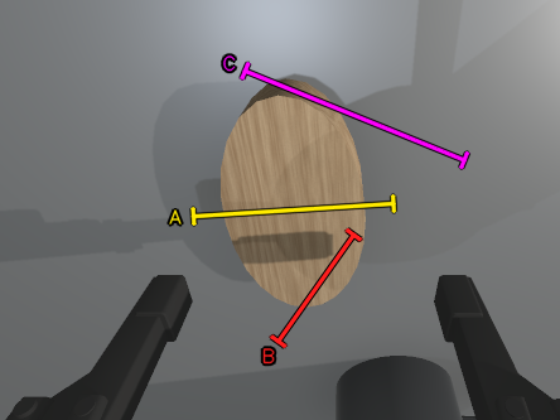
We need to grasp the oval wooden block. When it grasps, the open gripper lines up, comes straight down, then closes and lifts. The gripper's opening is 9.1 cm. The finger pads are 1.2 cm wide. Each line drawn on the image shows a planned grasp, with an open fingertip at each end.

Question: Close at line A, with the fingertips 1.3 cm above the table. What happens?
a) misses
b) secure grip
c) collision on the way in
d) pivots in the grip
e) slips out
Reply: b
